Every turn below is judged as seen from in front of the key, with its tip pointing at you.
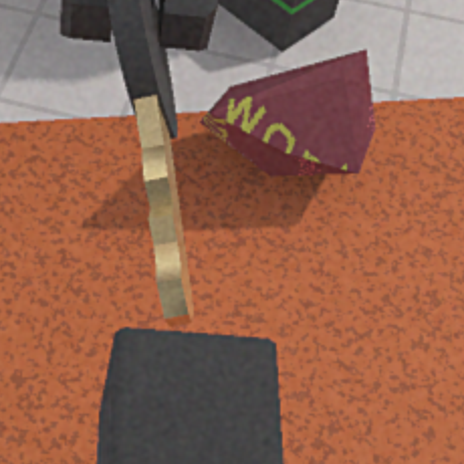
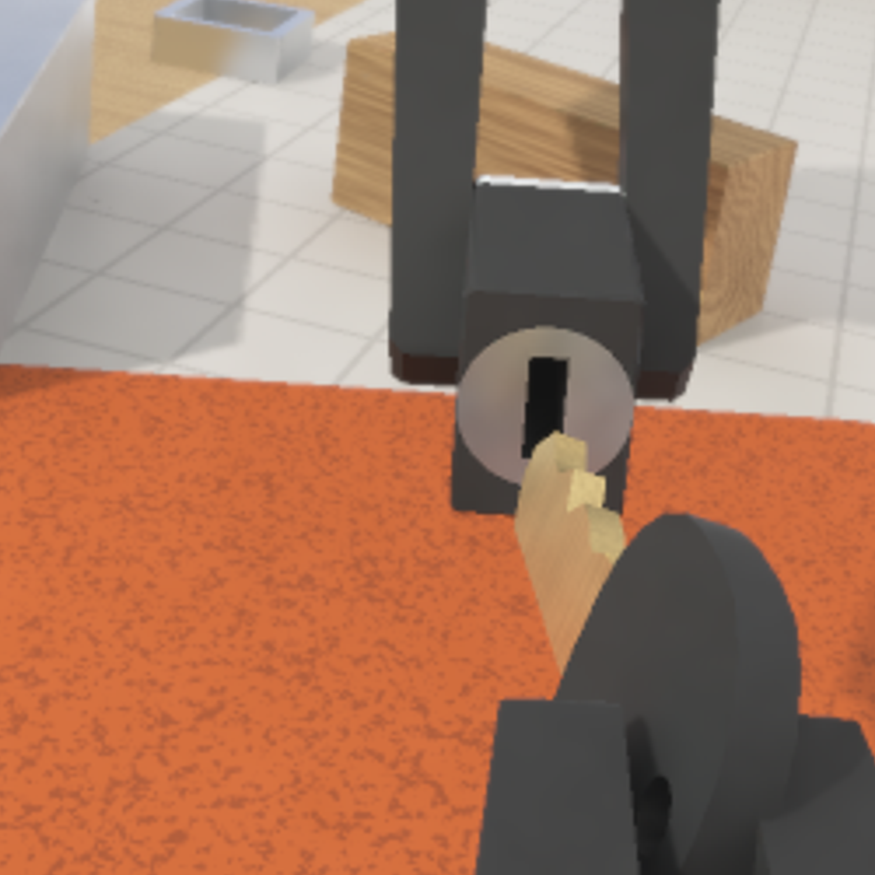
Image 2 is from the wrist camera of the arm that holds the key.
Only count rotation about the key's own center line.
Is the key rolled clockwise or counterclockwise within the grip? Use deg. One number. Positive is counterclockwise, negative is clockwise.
18.4
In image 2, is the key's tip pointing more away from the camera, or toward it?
Away
